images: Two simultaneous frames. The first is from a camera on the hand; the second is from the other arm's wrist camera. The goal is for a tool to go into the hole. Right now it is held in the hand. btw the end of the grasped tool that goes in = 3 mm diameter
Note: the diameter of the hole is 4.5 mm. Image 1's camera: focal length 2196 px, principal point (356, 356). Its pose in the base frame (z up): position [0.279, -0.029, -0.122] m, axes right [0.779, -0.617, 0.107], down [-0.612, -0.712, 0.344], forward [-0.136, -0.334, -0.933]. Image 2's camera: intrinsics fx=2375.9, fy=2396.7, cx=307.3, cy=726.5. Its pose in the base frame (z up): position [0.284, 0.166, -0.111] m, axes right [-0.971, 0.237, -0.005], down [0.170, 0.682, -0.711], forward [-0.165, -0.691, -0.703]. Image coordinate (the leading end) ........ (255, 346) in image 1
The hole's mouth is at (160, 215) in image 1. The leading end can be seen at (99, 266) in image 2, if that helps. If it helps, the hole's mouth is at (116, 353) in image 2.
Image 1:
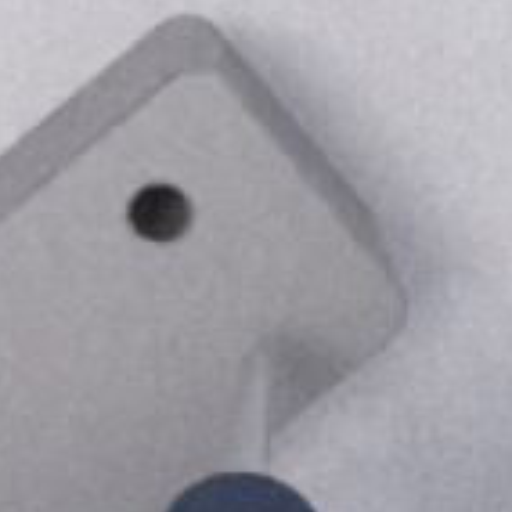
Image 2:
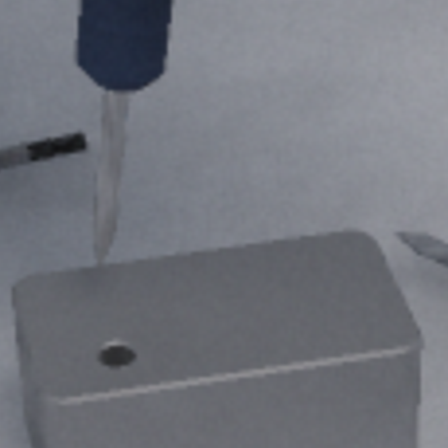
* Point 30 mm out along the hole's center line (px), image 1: (171, 354)
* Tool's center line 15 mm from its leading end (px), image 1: (247, 451)
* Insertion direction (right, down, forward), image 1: [-0.11, -0.34, 0.93]
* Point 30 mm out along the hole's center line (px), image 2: (100, 129)
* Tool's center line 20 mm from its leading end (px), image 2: (115, 112)
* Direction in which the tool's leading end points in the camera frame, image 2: [-0.14, 0.76, 0.63]
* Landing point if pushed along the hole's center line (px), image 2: (102, 301)
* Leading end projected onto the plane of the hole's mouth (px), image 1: (251, 323)

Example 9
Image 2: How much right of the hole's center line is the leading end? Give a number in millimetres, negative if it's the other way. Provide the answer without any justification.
-1.2

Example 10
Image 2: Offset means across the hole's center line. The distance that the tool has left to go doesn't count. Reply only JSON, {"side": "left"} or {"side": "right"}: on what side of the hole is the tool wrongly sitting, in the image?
{"side": "left"}

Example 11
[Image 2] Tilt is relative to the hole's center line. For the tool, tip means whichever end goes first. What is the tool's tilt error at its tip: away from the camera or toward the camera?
The tip is off by 4° toward the camera.

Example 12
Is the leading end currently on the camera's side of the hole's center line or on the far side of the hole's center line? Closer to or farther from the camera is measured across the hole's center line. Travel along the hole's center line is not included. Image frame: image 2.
Far side

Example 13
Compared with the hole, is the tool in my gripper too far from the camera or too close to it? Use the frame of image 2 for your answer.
It's too far from the camera.

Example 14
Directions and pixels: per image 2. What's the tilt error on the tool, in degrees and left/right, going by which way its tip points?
9° left

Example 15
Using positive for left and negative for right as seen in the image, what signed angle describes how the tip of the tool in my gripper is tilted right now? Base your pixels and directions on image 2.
9°

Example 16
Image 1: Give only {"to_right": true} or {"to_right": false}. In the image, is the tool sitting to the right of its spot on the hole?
{"to_right": true}
